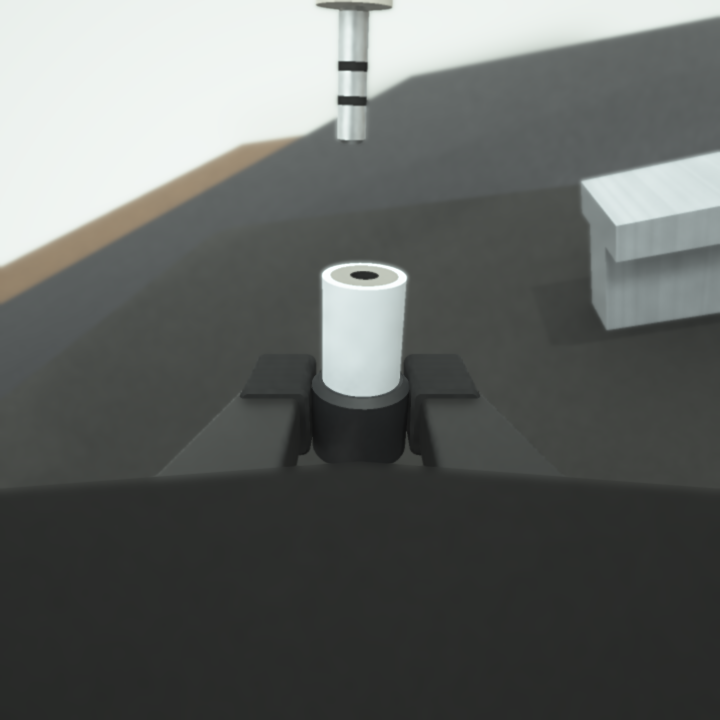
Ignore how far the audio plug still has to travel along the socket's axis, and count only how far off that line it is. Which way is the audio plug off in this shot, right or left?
It's off to the left.
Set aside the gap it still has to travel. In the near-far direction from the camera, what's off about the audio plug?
It's too far from the camera.
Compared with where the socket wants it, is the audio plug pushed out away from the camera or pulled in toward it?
Pushed out
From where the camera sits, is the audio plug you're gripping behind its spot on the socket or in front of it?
Behind
